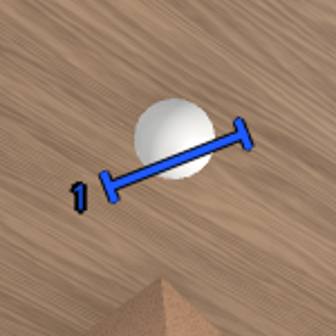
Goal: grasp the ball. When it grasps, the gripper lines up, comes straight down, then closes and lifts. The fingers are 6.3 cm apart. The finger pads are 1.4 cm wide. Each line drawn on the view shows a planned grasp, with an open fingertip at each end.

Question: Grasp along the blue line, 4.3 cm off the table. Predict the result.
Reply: The fingers miss it, and close on air.
